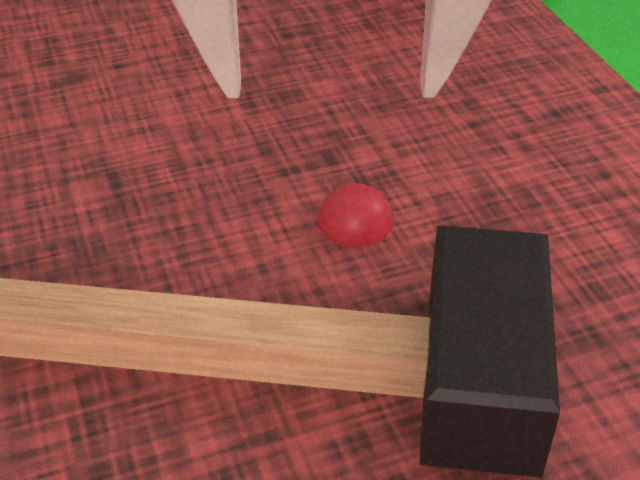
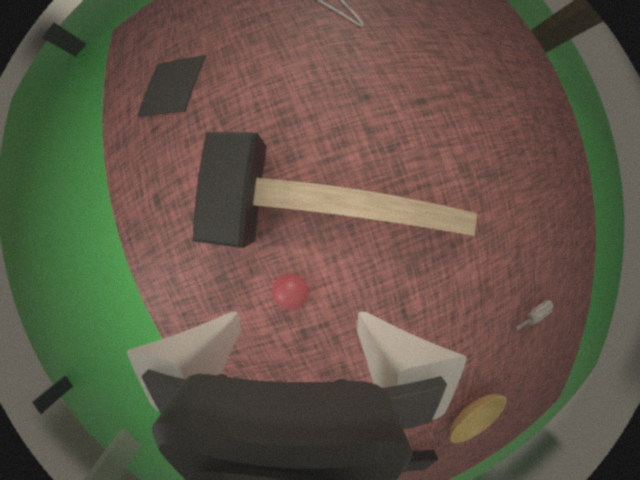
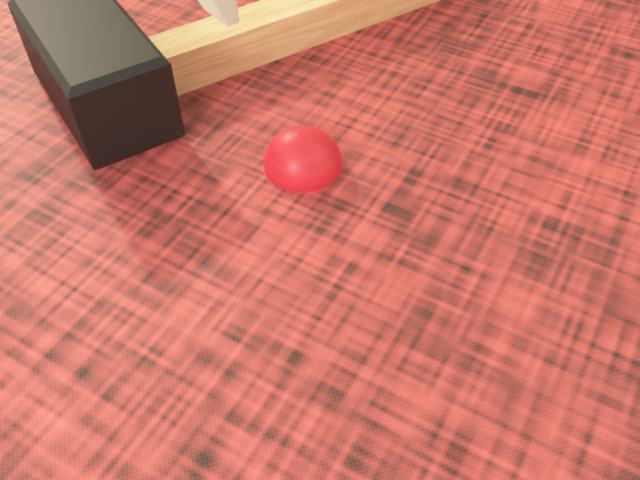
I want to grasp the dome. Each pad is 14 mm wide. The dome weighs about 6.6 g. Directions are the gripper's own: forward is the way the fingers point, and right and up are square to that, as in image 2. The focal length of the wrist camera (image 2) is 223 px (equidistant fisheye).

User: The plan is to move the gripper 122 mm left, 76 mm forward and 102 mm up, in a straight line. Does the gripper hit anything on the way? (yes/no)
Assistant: yes

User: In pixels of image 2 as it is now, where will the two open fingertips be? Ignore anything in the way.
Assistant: [154, 184] and [211, 177]
